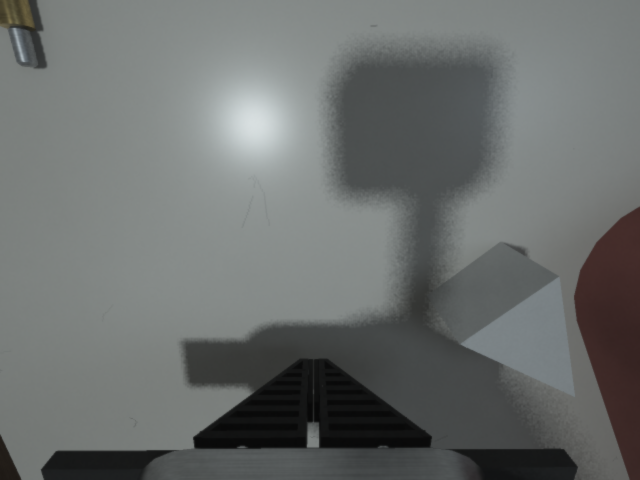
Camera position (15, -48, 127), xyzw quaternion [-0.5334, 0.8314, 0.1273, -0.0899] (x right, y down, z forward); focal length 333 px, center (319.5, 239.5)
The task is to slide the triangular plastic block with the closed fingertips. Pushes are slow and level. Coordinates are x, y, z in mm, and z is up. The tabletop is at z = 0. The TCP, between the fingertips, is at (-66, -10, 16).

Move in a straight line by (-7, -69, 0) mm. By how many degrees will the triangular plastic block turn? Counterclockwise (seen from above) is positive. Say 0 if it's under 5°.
-34

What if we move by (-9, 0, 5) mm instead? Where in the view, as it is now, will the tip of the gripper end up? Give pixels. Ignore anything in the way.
(323, 393)

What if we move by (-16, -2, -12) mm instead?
(332, 373)

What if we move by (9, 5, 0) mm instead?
(291, 355)
